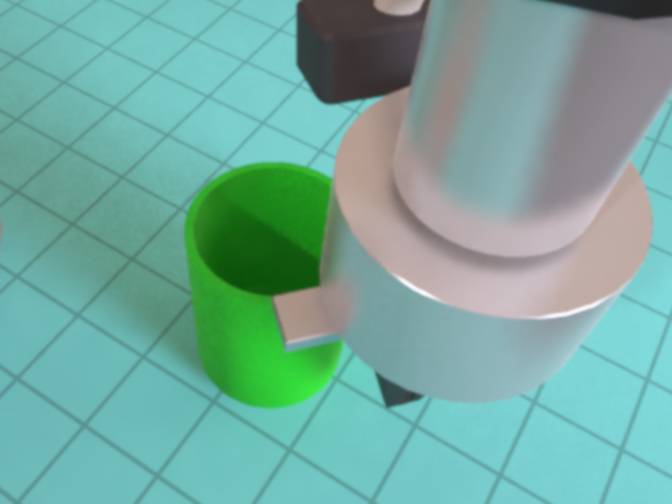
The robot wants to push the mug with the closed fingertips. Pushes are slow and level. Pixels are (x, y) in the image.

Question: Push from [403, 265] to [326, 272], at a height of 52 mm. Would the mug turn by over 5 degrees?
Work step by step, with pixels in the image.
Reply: In the image, it goes mostly left.
The center of mass is at [283, 290]. Projected to the push's height, it's at [284, 272].
The push's line passes through the center of mass.
Pushing left, through the center of mass, slides it with almost no turn.
Answer: No.
